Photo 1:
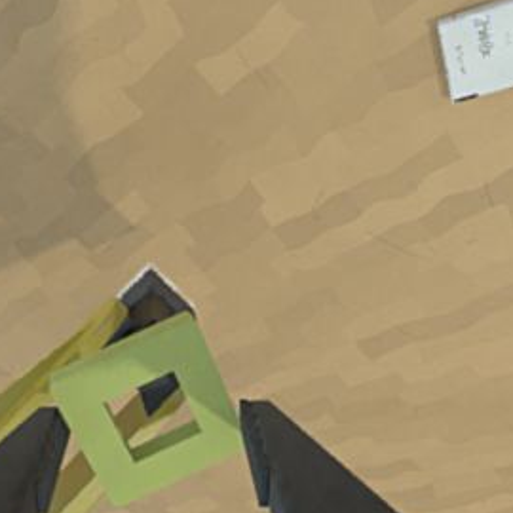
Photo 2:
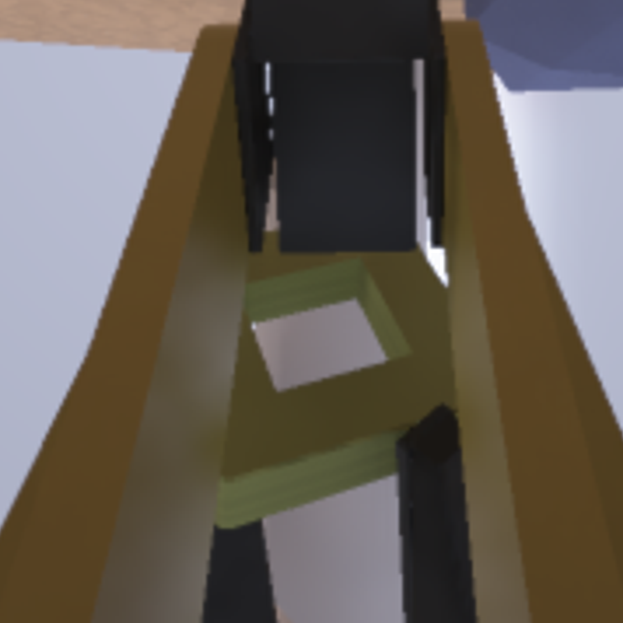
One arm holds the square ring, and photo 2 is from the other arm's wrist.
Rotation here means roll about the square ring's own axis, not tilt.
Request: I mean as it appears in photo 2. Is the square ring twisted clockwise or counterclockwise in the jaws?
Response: clockwise

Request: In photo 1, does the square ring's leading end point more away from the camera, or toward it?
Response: away

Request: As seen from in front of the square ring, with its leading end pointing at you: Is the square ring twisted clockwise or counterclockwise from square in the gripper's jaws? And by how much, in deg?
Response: 21° clockwise

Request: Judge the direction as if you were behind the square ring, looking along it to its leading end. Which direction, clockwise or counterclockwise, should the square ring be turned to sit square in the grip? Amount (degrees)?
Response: 21° clockwise

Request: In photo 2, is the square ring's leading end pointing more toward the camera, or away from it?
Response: toward
